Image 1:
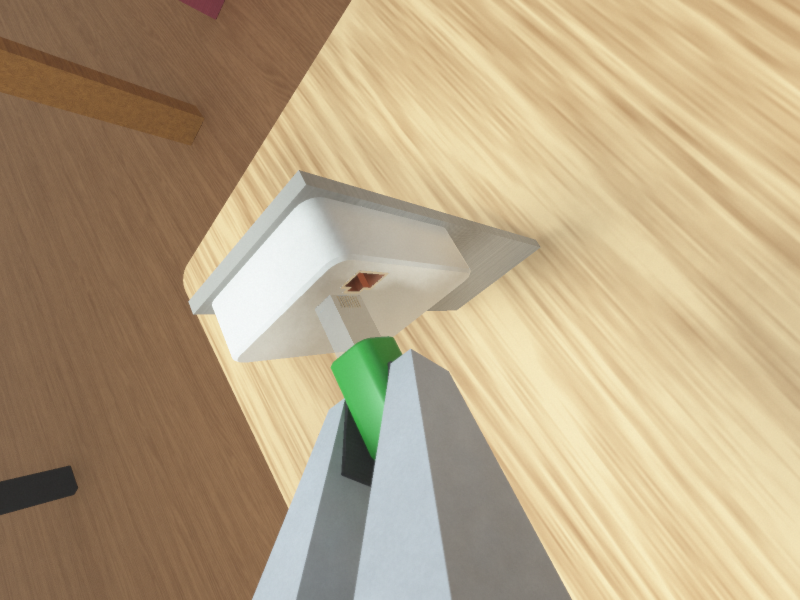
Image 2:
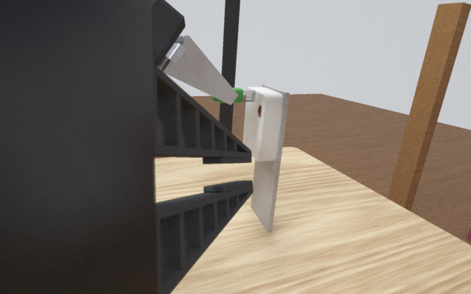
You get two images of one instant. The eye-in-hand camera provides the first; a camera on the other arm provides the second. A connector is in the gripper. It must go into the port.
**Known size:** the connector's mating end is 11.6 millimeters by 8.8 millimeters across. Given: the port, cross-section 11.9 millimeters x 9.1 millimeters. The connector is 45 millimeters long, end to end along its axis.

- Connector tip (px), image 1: (337, 301)
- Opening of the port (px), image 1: (365, 280)
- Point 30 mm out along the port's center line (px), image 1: (411, 369)
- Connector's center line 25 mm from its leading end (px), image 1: (378, 386)
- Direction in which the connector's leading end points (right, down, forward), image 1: [-0.45, -0.83, 0.33]
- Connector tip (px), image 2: (254, 95)
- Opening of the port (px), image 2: (259, 111)
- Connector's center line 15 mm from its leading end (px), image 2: (240, 95)
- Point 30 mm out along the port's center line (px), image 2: (233, 111)
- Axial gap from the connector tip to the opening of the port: 8 mm
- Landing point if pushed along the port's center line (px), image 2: (261, 95)
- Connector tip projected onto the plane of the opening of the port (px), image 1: (325, 276)

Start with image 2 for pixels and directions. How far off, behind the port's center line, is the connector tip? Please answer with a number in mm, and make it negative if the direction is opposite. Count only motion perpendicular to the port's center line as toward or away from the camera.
-4

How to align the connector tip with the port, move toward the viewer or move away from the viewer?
Away
